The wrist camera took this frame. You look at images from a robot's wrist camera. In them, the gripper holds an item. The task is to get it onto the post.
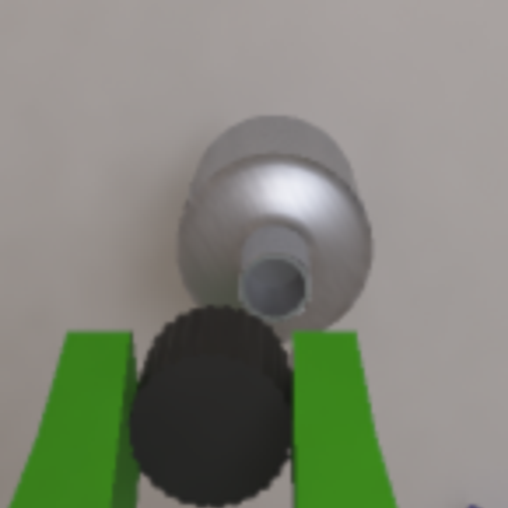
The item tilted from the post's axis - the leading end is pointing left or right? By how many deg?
0°
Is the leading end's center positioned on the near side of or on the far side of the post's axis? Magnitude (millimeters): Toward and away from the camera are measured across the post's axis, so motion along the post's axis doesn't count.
Near side, 0.4 mm
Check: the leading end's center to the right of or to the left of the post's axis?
Left
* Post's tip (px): (275, 287)
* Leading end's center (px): (217, 375)
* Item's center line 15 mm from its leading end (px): (211, 430)
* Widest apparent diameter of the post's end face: 74 px
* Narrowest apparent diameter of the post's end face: 71 px
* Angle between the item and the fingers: 31°
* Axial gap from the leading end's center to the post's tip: 36.4 mm
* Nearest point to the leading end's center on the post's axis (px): (276, 382)
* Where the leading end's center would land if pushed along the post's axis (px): (228, 282)
